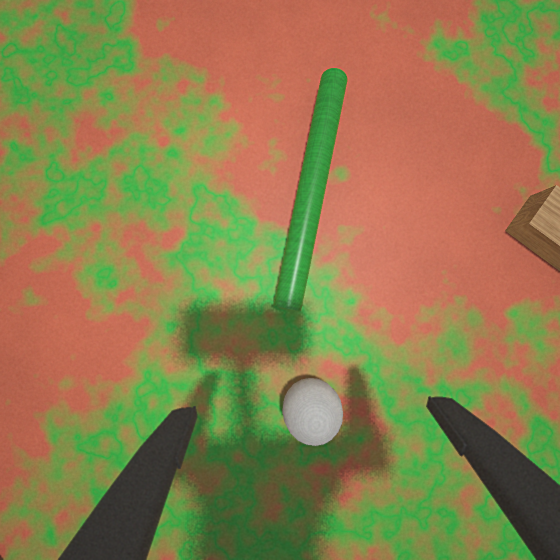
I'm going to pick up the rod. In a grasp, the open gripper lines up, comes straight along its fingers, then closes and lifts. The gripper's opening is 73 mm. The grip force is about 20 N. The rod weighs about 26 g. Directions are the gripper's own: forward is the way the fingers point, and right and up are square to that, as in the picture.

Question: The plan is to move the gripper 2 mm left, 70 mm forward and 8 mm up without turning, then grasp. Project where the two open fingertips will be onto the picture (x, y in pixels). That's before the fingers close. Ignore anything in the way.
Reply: [226, 296] and [355, 291]

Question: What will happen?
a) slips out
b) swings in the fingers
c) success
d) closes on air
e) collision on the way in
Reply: c

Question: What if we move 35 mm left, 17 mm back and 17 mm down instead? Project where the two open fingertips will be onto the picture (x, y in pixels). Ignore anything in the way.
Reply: [58, 517] and [326, 504]

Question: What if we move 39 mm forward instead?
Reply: [221, 339] and [378, 333]

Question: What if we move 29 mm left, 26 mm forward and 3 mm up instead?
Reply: [142, 353] and [321, 346]

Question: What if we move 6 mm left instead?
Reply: [177, 411] and [407, 402]

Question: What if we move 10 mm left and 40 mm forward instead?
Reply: [198, 339] and [355, 333]

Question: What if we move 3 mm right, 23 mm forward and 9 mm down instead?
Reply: [223, 379] and [399, 371]

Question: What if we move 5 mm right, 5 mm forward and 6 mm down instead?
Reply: [218, 411] and [431, 402]
